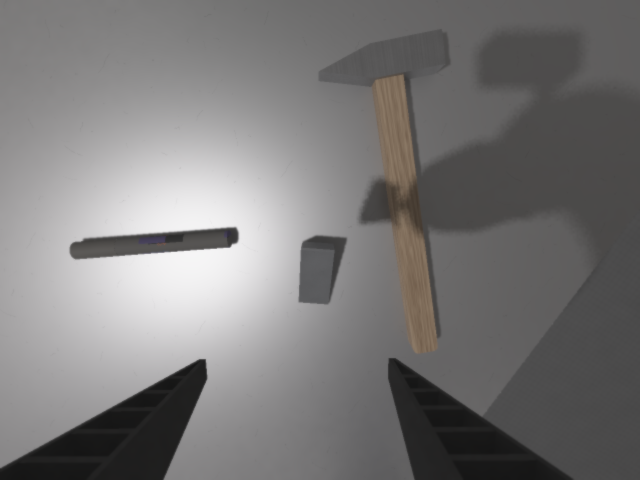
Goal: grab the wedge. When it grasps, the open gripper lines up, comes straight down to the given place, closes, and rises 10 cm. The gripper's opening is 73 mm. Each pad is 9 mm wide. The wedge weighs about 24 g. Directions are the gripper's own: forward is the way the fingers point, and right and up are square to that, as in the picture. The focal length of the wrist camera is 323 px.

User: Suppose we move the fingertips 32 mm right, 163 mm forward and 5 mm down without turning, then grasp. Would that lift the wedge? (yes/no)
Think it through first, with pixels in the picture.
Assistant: Open fingertips: [305, 268] and [386, 268]
Their height above the table: 12 mm
Way in: a finger hits the wedge at [304, 266].
Answer: no

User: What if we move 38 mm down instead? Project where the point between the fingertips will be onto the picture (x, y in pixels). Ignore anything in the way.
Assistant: [299, 449]
